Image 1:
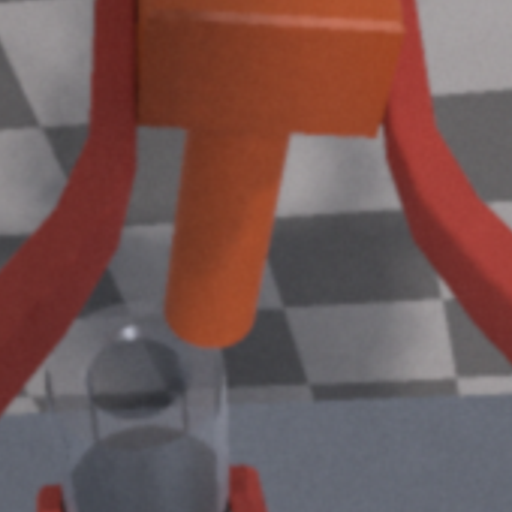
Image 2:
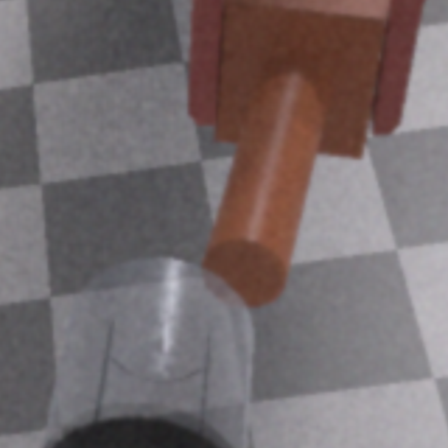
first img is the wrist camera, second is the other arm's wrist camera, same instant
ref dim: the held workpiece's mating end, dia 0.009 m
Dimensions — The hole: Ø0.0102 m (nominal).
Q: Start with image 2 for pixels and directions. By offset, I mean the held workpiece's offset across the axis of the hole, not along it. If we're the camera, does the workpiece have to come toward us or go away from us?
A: away from us
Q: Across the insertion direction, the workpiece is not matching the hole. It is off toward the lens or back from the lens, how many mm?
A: Toward the lens, 1 mm.
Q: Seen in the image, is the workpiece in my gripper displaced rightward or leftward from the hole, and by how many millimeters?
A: Rightward, 8 mm
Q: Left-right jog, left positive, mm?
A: 8 mm
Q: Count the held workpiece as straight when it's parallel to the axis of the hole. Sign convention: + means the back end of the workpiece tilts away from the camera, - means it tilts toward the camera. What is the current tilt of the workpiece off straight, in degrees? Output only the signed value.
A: -4
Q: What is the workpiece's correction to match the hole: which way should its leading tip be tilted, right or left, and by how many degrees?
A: Right, 7 degrees
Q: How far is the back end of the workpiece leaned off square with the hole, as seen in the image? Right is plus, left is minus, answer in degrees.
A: 7°
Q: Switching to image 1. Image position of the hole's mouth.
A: [135, 372]
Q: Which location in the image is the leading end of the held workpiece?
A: [208, 313]
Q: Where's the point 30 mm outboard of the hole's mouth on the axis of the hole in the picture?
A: [114, 168]
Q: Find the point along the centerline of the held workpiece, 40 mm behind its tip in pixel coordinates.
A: [257, 17]
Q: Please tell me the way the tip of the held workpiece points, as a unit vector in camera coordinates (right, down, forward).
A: [-0.10, 0.71, 0.70]
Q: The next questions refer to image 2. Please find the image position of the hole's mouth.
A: [159, 336]
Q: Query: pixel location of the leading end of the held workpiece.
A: [242, 278]
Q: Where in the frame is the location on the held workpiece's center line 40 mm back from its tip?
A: [299, 67]
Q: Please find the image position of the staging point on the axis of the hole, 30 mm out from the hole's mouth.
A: [181, 170]
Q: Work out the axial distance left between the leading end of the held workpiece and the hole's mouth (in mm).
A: 10 mm
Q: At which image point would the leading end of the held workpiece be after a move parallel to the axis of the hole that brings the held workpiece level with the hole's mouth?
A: [238, 337]
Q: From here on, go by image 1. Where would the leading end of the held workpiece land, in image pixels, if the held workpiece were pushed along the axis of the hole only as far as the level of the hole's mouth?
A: [211, 373]
